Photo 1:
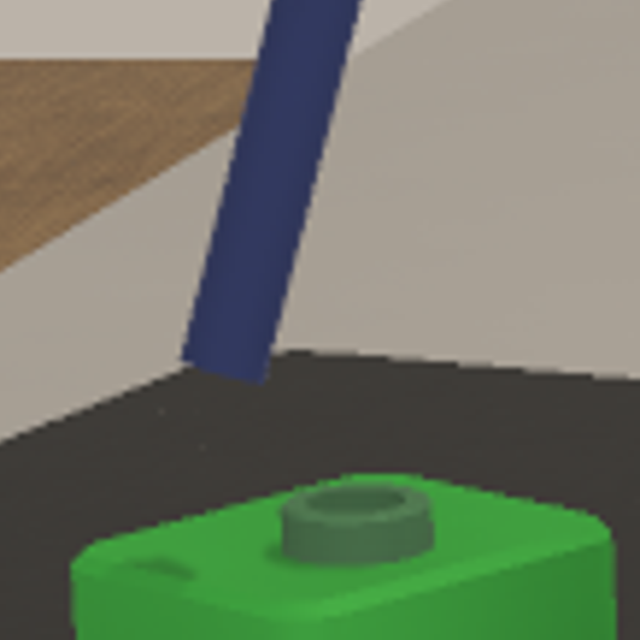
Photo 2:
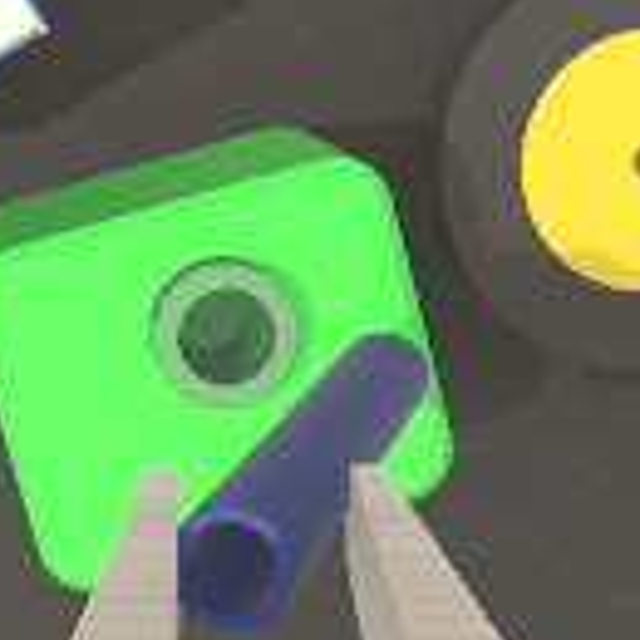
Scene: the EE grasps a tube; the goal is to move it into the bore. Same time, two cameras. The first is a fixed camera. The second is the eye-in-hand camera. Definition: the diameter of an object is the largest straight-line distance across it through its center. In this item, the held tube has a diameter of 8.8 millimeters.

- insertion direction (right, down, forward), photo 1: [0.08, 0.98, 0.15]
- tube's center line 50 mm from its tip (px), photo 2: (268, 520)
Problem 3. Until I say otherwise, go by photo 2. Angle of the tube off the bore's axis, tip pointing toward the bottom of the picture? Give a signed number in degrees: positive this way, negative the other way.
-1
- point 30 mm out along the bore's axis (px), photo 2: (265, 398)
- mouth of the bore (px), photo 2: (227, 337)
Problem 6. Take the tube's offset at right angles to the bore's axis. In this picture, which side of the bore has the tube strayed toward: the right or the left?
It has strayed toward the right.
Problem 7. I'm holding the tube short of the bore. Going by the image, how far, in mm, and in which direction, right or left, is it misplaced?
13.4 mm, right
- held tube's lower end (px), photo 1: (221, 372)
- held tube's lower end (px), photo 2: (383, 376)
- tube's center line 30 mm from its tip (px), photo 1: (295, 82)
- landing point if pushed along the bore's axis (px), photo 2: (356, 348)
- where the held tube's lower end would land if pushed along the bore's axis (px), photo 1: (230, 518)
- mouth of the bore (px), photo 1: (355, 500)
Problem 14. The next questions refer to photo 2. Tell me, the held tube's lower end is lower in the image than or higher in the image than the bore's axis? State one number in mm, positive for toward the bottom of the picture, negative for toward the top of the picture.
1.4
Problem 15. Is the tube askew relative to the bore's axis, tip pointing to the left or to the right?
right
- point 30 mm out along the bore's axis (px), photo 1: (338, 208)
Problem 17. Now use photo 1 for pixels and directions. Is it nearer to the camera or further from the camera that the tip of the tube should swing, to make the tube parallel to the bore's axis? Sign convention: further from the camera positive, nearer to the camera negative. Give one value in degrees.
10
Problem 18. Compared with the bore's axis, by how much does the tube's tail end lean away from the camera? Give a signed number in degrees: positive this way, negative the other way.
10
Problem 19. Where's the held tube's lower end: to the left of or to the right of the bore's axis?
left
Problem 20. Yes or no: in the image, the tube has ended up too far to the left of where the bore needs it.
Yes
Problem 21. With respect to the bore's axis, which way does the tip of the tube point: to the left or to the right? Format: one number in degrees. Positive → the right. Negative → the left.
-18
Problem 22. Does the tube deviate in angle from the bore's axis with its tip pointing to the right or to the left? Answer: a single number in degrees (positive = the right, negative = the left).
-18
